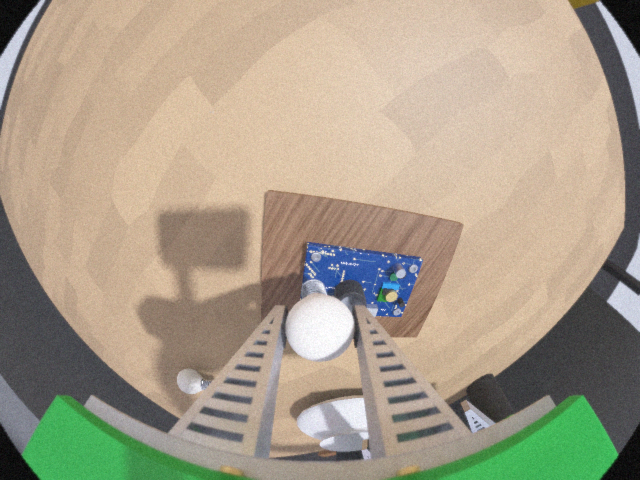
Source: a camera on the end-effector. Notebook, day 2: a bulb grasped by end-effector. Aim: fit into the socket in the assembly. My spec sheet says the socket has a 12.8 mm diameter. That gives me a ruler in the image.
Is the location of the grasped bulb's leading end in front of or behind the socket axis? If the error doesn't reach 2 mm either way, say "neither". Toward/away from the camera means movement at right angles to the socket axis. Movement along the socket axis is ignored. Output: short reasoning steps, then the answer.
Leading end at [313, 288], socket at [351, 305]
Gap along the axis ≈ 3.0 mm
Pushed straight in, it lands at [313, 285]
Its miss has a component of 23.3 px toward the viewer
Scale that way ≈ 1.55 px/mm
Offset = 23.3 / 1.55 = 15.0 mm
Answer: In front
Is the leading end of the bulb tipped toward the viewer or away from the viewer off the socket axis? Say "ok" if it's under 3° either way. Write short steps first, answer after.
If it were straight, the bulb would be seen about 34° from end-on
It's seen about 35° from end-on
Its back end leans 35 - 34 = 1° away from the viewer, so its leading end points toward the viewer
Answer: ok
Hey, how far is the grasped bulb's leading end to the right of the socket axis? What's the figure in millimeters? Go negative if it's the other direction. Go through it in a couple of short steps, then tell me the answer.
Leading end at [313, 288], socket at [351, 305]
Gap along the axis ≈ 3.0 mm
Pushed straight in, it lands at [313, 285]
Its miss has a component of 36.2 px to the left
Scale that way ≈ 1.93 px/mm
Offset = 36.2 / 1.93 = 18.8 mm
Answer: -18.8
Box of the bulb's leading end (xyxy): [301, 279, 324, 298]
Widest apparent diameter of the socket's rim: 24 px
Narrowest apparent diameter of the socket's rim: 18 px
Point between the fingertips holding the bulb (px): [320, 315]
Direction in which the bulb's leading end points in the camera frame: [-0.12, -0.38, 0.92]
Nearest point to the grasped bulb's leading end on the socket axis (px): [351, 309]
